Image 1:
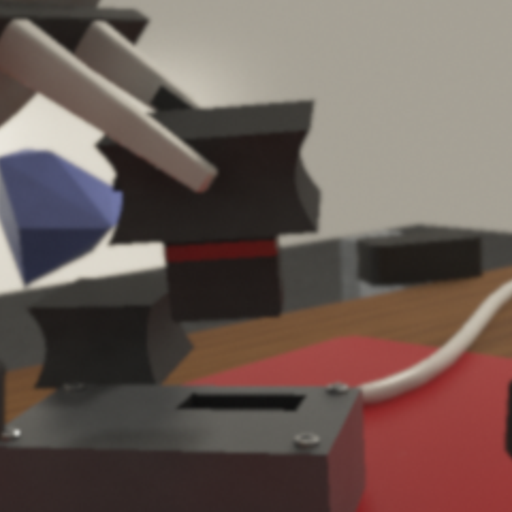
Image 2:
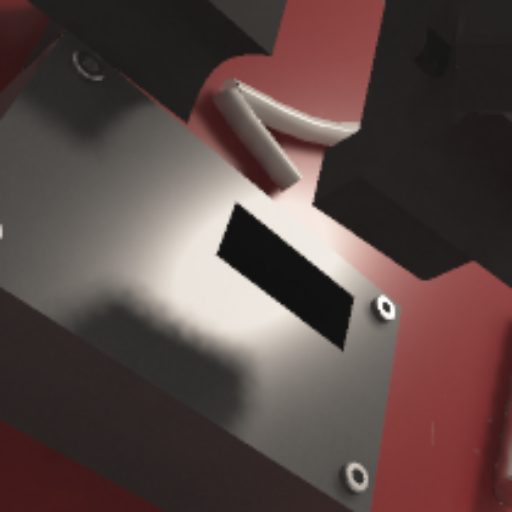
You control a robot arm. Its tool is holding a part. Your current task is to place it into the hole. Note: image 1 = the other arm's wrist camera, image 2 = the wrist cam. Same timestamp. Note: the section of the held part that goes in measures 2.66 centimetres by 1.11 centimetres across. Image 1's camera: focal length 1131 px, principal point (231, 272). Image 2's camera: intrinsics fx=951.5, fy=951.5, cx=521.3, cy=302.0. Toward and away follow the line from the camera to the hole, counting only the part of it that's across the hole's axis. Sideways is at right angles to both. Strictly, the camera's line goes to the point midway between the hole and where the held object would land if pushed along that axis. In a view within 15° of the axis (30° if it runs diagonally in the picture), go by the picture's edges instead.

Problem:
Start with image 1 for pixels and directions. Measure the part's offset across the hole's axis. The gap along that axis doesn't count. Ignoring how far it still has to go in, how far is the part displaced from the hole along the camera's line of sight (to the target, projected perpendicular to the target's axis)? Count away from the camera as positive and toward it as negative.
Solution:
-1 mm

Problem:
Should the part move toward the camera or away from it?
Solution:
away

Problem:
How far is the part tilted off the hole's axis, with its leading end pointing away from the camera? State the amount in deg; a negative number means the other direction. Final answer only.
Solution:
9.1

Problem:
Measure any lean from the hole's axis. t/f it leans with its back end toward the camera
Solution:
true

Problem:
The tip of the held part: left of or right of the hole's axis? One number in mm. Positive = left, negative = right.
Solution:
2

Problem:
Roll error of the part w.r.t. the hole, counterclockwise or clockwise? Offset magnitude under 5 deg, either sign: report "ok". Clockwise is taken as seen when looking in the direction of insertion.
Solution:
counterclockwise

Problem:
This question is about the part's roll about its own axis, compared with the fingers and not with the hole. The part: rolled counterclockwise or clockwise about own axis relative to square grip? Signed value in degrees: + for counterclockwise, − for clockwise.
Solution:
8.2
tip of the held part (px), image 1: (229, 312)
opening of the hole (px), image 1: (242, 401)
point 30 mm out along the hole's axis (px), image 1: (234, 282)
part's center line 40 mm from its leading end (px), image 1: (212, 151)
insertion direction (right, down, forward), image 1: [0.06, 0.98, 0.16]
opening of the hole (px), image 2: (290, 277)
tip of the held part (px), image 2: (373, 220)
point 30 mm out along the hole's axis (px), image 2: (410, 200)
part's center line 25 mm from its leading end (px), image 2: (483, 164)
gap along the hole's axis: 23 mm
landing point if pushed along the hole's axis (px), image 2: (282, 278)
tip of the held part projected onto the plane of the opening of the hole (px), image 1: (234, 403)
